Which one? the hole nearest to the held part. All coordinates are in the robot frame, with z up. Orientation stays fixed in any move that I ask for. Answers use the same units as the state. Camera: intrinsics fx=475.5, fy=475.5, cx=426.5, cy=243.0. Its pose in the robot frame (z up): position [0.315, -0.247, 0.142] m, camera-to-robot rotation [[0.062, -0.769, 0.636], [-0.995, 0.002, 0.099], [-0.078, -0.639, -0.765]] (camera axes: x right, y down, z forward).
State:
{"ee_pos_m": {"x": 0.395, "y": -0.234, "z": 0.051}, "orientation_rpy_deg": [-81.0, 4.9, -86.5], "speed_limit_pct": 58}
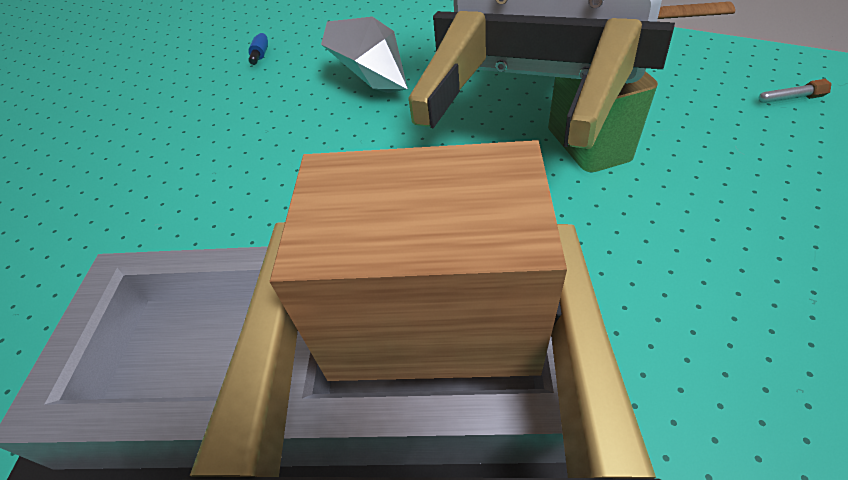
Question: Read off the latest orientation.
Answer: [-81.0, 4.9, -86.5]
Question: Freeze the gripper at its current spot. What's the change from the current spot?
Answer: {"x": 0.000, "y": 0.000, "z": 0.000}
